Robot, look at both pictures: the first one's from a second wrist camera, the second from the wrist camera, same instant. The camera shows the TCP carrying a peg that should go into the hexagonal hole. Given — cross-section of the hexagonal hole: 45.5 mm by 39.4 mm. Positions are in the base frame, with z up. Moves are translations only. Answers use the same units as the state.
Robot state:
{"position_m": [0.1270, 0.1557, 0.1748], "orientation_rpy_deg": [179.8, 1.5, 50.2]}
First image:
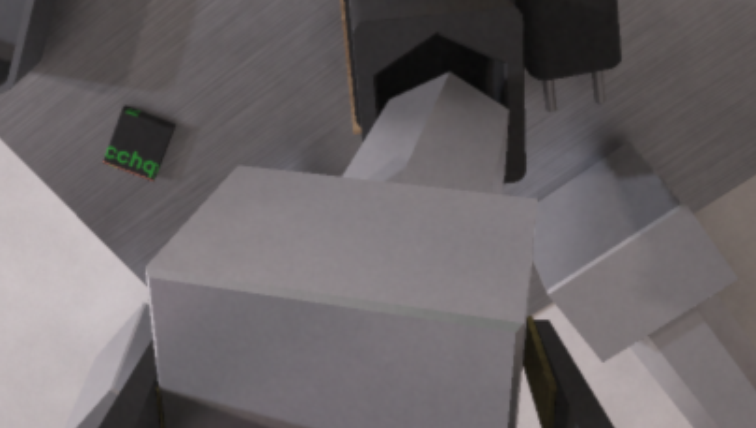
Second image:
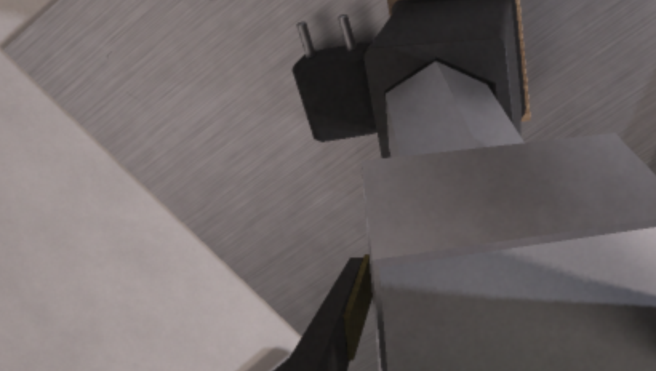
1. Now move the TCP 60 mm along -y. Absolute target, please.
[0.1270, 0.0957, 0.1748]
